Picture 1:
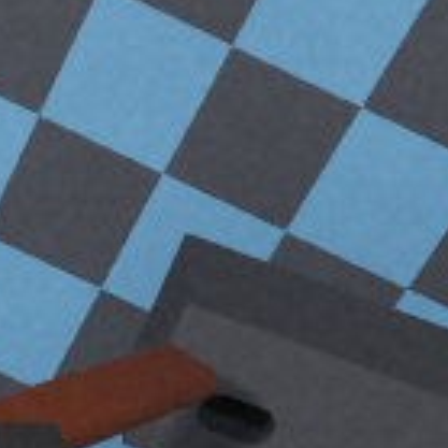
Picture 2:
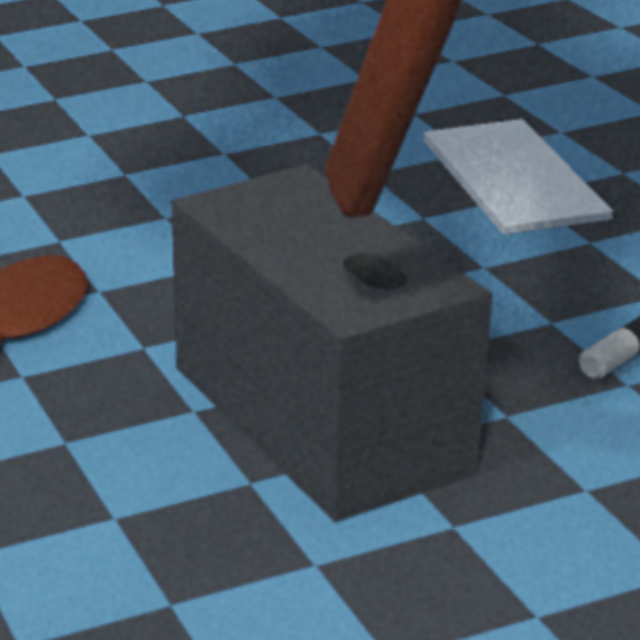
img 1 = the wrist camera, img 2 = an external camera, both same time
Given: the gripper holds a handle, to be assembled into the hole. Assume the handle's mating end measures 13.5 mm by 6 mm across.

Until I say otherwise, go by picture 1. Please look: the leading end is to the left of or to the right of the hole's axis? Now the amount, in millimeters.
Left, 7.2 mm
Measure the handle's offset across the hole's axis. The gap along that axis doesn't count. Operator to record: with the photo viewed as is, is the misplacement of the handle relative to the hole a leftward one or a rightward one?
Leftward
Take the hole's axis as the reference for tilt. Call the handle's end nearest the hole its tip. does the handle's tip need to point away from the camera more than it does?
no
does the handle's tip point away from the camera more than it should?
yes
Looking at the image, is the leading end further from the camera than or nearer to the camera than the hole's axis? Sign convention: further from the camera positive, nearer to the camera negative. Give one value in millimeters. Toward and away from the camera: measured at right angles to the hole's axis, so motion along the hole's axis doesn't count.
-25.7
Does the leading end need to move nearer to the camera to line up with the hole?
No
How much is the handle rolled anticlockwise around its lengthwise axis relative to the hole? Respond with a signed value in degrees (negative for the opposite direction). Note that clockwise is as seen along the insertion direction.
-3
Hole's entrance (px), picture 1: [235, 419]
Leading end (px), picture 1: [194, 367]
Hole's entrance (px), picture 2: [375, 271]
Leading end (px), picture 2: [345, 200]
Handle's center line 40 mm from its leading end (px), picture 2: [403, 51]
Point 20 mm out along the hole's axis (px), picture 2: [379, 180]
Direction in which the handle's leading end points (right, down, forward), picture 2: [-0.09, 0.46, 0.88]
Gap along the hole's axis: 28.3 mm
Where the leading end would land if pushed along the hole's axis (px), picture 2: [340, 335]
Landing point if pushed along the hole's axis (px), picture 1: [192, 308]
